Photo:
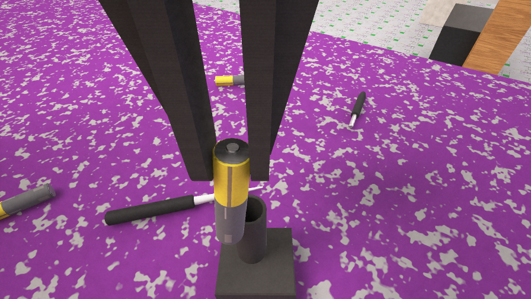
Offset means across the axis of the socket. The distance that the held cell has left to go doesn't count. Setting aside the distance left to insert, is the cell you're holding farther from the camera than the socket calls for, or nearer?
Nearer
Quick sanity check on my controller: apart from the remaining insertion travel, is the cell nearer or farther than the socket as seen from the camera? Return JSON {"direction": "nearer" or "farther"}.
{"direction": "nearer"}
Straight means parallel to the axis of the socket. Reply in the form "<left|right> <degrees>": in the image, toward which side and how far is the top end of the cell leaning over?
right 6
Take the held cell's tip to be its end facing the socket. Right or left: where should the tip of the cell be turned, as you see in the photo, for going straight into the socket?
right
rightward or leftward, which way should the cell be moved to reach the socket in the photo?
rightward
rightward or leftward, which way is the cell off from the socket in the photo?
leftward
